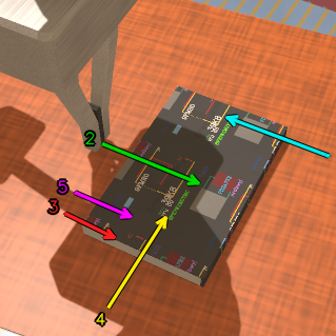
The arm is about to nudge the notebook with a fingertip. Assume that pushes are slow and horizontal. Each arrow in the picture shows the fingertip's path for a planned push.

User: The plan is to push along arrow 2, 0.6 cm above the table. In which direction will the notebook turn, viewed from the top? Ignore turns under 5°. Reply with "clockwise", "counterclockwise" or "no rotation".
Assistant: no rotation
